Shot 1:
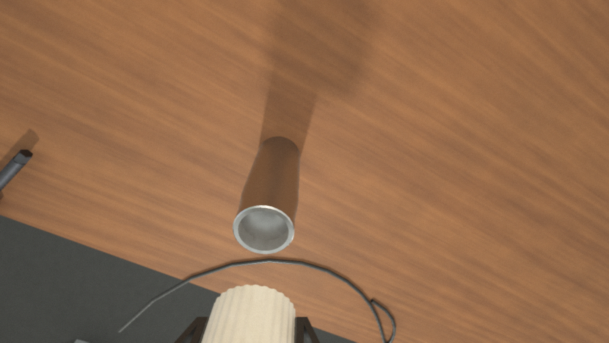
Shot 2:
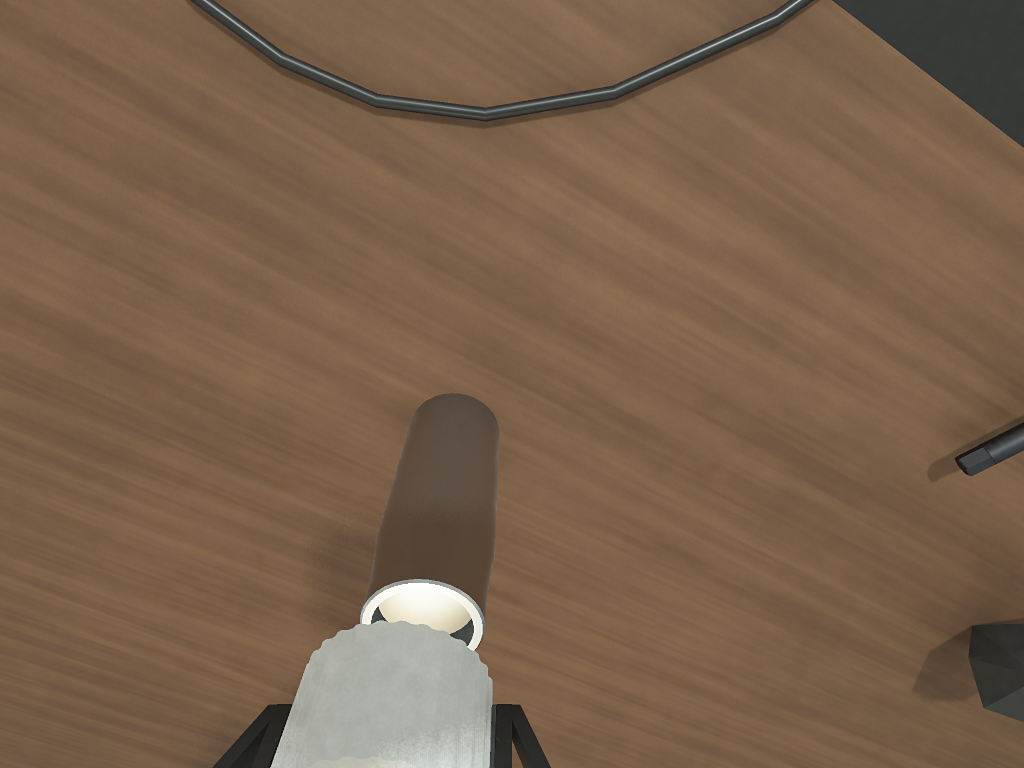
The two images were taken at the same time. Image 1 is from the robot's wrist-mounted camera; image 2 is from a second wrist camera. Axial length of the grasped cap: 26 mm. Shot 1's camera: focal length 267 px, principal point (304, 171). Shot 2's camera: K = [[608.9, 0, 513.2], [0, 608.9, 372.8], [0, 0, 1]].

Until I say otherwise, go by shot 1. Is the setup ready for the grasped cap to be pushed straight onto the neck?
No. Move the grasped cap 3.3 mm left and 20.3 mm toward the camera. Then guide it straight on.
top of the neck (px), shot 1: (263, 231)
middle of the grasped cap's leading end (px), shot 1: (254, 312)
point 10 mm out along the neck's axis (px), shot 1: (260, 244)
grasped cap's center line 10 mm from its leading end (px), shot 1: (250, 334)
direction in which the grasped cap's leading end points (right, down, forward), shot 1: [0.00, -0.46, 0.89]
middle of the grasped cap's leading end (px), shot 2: (399, 687)
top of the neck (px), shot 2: (422, 627)
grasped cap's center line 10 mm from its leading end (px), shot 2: (390, 735)
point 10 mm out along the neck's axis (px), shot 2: (417, 660)
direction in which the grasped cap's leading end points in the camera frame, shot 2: [0.00, -0.44, 0.90]
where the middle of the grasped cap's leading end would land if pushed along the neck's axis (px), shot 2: (421, 569)
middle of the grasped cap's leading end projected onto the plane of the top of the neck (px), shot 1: (264, 259)
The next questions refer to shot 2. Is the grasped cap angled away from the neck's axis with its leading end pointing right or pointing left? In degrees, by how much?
0 deg
